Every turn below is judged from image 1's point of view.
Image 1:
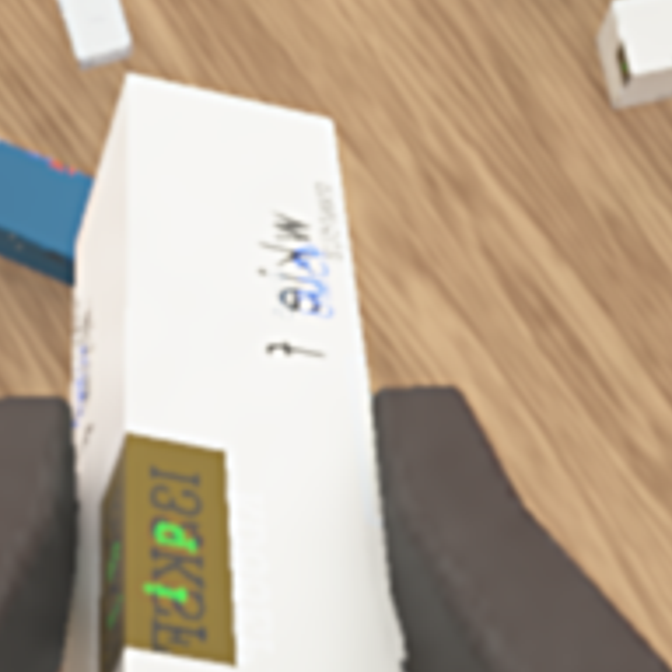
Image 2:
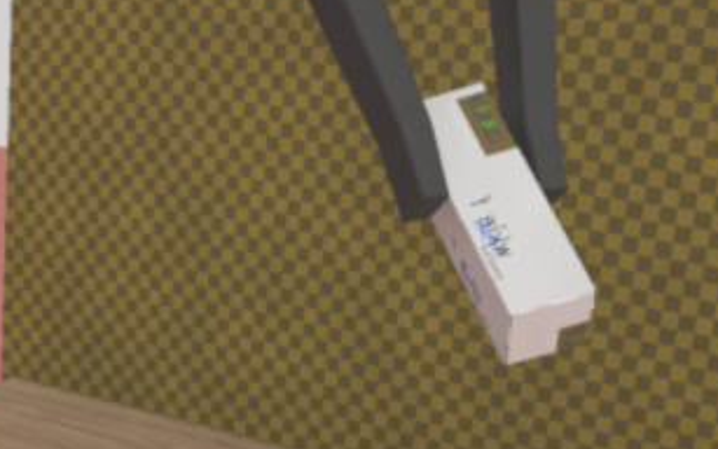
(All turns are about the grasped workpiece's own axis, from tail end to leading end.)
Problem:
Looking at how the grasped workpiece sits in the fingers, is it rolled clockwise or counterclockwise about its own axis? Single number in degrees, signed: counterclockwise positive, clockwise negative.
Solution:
-18
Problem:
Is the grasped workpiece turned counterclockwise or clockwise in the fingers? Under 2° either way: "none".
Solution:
Clockwise
